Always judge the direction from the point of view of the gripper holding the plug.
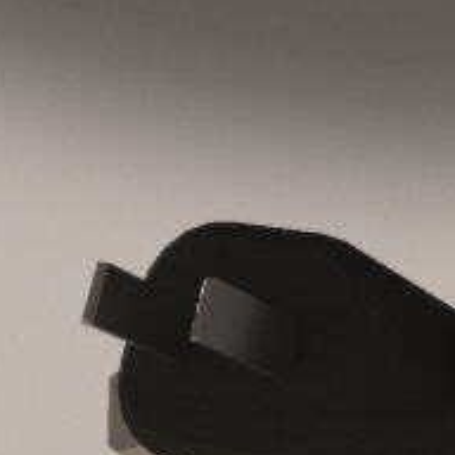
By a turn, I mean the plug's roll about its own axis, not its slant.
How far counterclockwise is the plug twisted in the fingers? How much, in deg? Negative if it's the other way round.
18
